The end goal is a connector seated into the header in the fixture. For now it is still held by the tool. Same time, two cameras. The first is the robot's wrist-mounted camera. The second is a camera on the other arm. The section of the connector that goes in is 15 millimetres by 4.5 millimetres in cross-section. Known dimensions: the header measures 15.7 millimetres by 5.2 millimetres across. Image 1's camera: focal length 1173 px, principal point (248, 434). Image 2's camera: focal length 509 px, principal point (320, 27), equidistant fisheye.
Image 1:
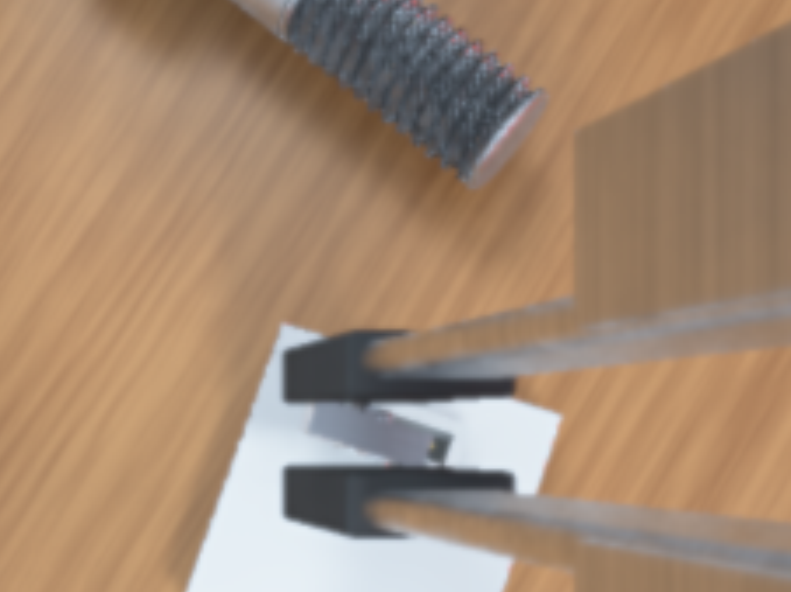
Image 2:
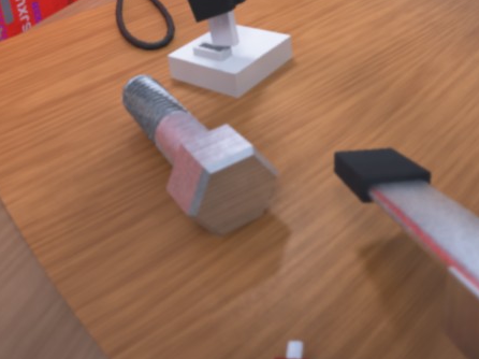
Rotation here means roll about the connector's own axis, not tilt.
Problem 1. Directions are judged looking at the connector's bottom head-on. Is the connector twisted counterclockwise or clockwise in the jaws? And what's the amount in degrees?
counterclockwise, 19.1°
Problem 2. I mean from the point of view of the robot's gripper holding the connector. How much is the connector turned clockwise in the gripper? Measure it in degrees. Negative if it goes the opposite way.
19.1
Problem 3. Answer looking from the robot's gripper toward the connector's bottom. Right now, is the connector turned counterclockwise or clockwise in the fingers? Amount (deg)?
clockwise, 19.1°
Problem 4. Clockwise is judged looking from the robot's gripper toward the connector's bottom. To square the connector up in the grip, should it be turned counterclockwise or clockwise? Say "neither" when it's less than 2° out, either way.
counterclockwise
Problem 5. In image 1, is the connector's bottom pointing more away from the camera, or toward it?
away
